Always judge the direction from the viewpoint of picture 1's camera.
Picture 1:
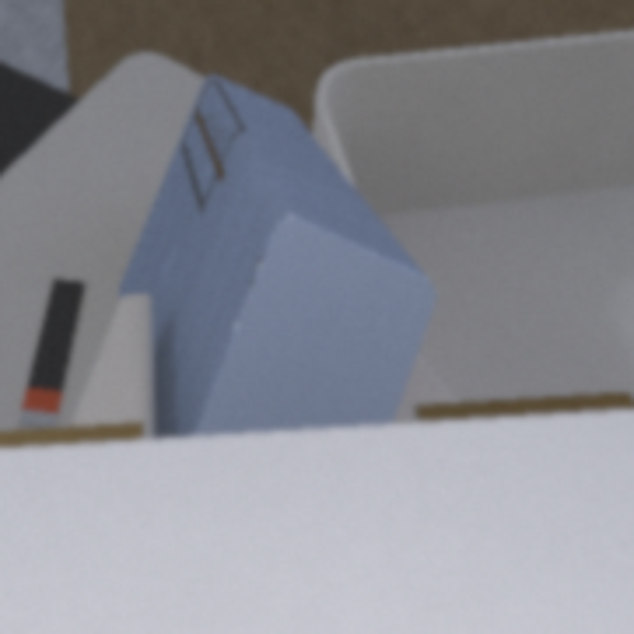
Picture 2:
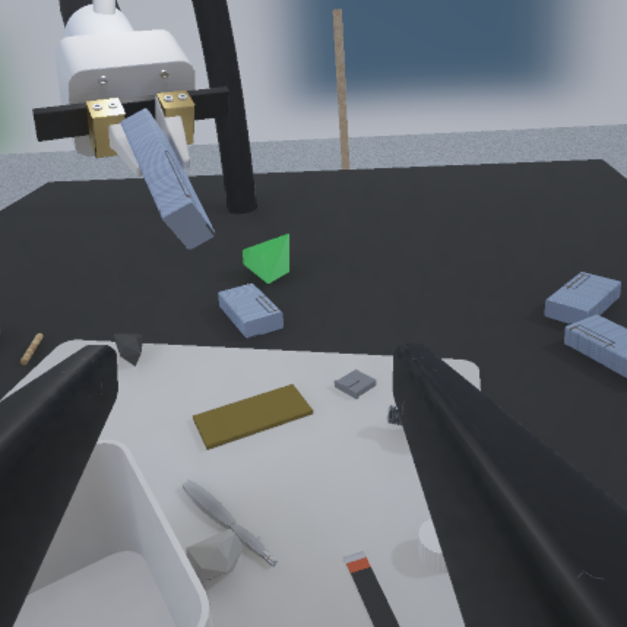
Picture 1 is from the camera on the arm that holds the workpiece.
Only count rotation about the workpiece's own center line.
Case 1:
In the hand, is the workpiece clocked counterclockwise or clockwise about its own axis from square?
clockwise
